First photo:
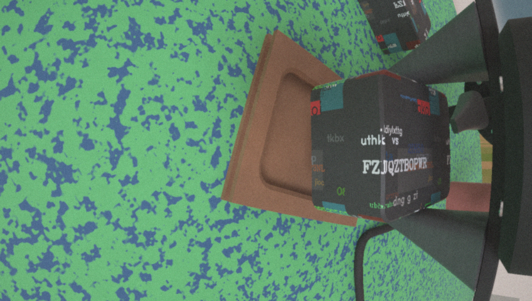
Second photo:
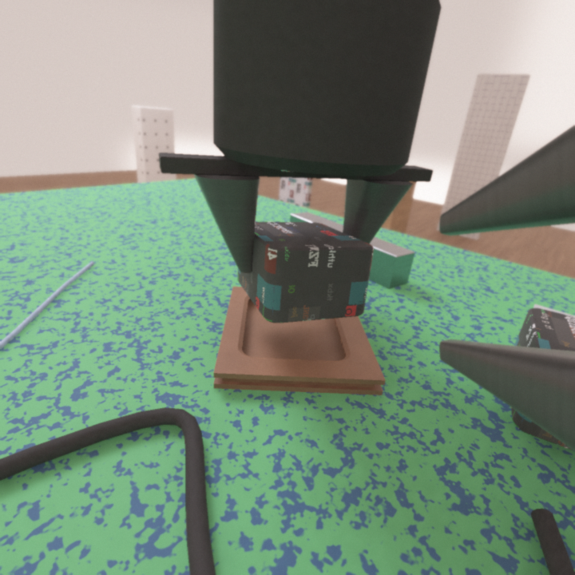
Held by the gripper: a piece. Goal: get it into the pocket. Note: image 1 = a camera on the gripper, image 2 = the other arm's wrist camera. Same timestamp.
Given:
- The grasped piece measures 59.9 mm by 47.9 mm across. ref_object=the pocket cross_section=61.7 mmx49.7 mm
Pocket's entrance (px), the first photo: (321, 144)
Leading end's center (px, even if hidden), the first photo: (359, 147)
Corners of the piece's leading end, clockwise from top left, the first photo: (310, 86), (391, 103), (392, 191), (311, 209)
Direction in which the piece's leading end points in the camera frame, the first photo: [-0.57, 0.02, 0.82]
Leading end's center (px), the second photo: (295, 295)
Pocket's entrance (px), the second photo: (292, 322)
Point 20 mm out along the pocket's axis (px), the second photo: (295, 288)
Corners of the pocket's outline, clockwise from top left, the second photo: (248, 294), (329, 299), (348, 359), (240, 354)
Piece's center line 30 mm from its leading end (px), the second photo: (300, 236)
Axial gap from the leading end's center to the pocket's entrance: 18 mm
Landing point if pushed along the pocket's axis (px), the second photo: (292, 327)
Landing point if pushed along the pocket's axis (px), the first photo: (327, 147)
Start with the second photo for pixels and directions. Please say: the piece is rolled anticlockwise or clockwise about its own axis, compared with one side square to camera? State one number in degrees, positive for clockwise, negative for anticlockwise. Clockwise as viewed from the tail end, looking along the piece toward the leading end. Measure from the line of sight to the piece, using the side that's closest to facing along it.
-23
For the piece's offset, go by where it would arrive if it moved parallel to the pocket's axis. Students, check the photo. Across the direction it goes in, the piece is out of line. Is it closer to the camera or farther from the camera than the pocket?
Closer
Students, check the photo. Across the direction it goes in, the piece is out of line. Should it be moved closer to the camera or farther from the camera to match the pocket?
Farther
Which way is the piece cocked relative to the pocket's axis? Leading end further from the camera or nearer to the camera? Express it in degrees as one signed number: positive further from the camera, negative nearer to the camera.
-6
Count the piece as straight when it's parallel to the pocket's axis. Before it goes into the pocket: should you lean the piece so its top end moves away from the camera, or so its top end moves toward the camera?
toward
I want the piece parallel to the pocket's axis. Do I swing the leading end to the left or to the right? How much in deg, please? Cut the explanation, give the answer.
Left, 1°
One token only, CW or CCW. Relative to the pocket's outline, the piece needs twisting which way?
CW
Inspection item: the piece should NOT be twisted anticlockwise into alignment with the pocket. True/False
True
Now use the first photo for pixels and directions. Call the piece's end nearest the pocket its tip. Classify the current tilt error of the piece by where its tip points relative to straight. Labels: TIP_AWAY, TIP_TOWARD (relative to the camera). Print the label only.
TIP_AWAY
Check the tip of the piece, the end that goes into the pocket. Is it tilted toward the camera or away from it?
Away from it
